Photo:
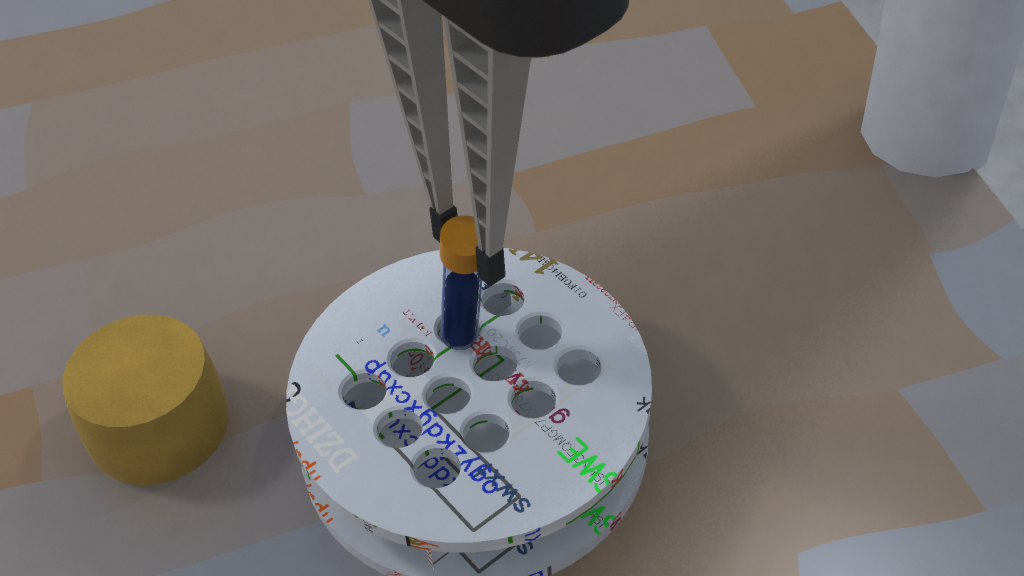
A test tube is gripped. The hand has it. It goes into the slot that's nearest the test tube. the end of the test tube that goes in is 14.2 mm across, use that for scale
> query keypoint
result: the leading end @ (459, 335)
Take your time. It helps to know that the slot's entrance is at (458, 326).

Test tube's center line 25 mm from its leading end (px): (461, 299)
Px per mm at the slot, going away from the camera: 2.0
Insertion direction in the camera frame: [0.05, 0.66, 0.75]
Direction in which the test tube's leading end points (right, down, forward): [-0.06, 0.56, 0.83]
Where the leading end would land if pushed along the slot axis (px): (459, 337)
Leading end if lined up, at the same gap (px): (457, 324)
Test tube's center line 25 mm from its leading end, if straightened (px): (453, 292)
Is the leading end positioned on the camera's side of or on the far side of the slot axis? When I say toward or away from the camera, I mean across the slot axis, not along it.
Camera's side
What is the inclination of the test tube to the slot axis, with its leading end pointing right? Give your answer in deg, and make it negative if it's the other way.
-5
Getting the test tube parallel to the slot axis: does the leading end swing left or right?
Right
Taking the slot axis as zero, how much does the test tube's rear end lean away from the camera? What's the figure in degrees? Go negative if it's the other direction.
-8
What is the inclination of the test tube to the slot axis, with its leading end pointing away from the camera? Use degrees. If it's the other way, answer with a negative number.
8
